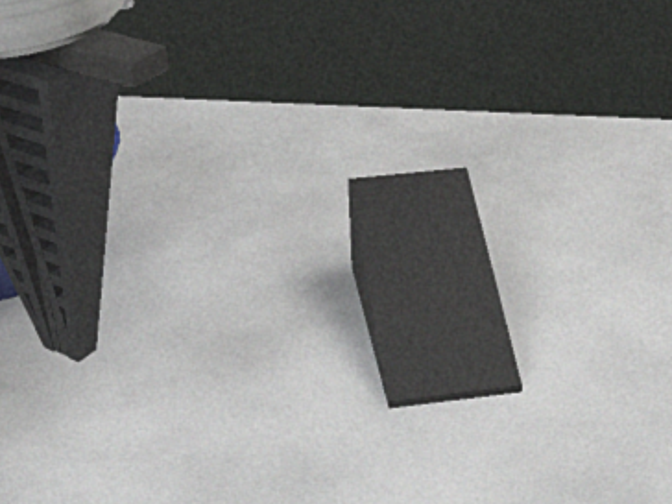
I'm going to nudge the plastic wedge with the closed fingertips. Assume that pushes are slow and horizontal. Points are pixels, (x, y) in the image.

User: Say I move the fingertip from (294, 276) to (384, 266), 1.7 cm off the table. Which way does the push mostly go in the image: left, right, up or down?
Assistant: right

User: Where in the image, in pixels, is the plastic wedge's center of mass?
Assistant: (423, 275)

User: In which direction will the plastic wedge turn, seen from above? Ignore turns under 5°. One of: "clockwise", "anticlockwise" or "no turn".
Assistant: no turn
